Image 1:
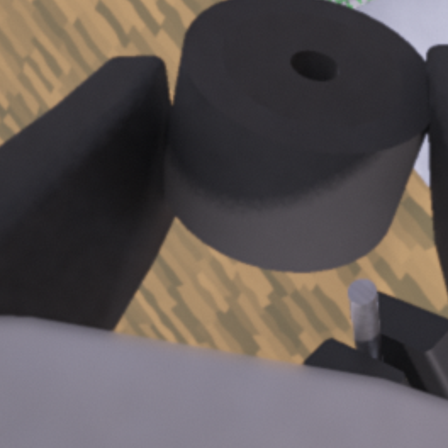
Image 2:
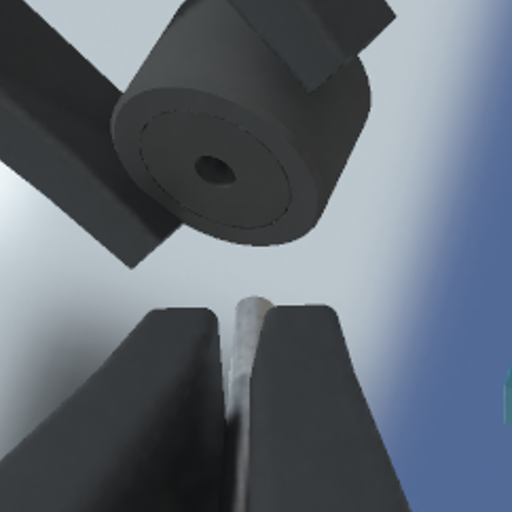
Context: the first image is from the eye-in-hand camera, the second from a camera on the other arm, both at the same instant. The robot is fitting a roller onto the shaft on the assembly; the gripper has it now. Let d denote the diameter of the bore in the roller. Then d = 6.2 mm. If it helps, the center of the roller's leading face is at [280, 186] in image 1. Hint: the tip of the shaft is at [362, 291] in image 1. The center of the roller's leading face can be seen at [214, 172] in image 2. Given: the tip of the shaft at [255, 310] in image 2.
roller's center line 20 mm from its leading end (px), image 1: [312, 72]
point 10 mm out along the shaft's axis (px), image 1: [358, 258]
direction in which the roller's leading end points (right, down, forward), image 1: [-0.29, 0.76, 0.58]
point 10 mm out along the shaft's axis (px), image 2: [259, 252]
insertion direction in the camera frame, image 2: [0.02, 0.76, -0.65]
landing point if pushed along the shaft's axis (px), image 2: [195, 341]
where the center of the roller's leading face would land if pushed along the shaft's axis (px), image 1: [305, 305]
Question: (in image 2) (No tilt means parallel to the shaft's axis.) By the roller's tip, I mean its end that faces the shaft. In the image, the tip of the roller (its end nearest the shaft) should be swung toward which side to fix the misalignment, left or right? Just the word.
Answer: right
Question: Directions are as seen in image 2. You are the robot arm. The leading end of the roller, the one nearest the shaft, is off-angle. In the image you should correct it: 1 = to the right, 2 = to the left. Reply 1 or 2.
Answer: 1
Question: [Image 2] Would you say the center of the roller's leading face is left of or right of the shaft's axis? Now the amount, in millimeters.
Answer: left, 7 mm
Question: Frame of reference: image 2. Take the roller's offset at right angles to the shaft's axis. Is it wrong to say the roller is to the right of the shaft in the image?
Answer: Yes
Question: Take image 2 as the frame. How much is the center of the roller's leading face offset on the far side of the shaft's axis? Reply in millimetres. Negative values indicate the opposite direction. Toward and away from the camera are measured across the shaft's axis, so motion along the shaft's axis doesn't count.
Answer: 7
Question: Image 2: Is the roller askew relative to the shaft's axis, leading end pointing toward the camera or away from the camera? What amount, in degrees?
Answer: away, 10°
